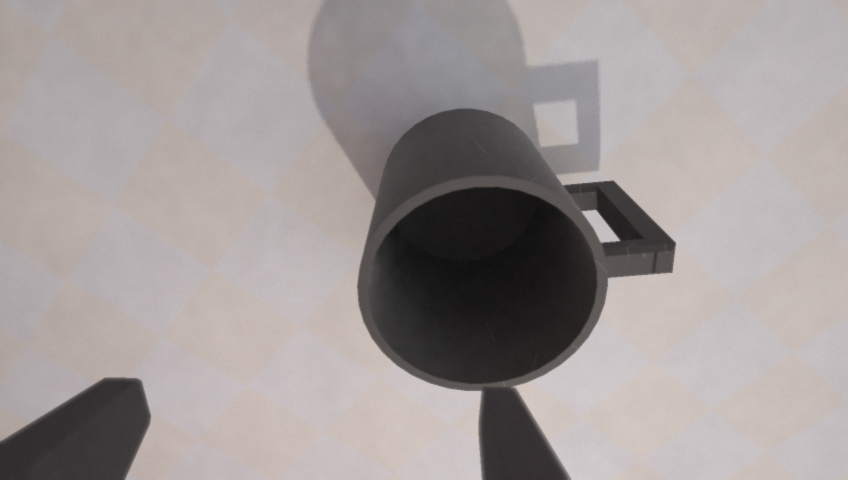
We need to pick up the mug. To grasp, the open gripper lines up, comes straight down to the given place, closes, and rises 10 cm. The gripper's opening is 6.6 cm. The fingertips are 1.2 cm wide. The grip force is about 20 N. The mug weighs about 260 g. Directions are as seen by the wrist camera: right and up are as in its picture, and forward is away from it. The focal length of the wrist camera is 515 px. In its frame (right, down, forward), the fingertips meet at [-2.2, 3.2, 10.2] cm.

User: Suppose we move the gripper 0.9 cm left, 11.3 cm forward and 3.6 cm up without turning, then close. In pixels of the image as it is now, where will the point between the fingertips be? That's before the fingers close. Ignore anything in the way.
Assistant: [349, 231]

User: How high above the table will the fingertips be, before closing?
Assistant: 5.3 cm

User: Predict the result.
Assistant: It's held firmly, and lifts cleanly.

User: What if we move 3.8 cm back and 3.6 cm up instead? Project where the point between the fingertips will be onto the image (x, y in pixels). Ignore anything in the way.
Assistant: [249, 209]

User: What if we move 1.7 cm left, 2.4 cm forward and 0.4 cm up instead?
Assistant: [266, 357]

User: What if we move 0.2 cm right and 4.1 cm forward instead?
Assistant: [354, 356]

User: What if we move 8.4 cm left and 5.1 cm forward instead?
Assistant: [68, 348]

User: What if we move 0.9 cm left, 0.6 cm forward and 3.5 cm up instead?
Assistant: [276, 227]

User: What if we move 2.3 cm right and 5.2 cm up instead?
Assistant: [429, 142]

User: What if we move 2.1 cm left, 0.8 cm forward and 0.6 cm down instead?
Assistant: [223, 419]
